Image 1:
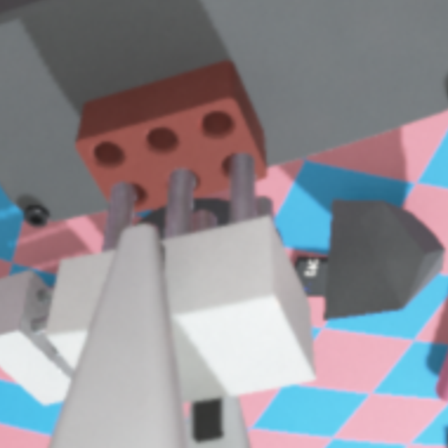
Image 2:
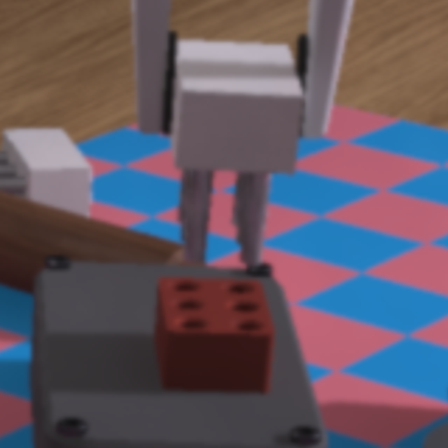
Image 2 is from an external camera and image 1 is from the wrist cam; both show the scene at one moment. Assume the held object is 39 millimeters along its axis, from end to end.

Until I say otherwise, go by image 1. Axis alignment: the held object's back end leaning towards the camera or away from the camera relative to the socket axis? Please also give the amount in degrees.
Away, 1°

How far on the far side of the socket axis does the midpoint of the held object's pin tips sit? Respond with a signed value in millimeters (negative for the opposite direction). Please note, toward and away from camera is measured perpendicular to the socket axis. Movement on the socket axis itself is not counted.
-1.9

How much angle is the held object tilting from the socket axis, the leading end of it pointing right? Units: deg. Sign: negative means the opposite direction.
1

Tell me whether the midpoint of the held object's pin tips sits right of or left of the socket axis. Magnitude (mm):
Right, 4.5 mm

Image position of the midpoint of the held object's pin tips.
x=192, y=198

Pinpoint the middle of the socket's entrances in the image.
x=172, y=161

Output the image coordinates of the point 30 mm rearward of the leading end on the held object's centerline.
x=185, y=320

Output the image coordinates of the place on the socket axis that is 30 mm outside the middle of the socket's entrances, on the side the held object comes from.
x=165, y=268

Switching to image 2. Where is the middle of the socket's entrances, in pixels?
x=215, y=304

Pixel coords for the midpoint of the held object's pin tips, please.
x=218, y=241

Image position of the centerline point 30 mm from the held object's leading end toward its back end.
x=232, y=107

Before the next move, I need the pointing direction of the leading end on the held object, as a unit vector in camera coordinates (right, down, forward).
[-0.03, 0.88, 0.47]

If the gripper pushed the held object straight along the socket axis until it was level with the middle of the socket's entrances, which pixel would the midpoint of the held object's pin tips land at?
x=213, y=297

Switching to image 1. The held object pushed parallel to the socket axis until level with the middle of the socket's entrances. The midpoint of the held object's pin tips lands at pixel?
x=193, y=155
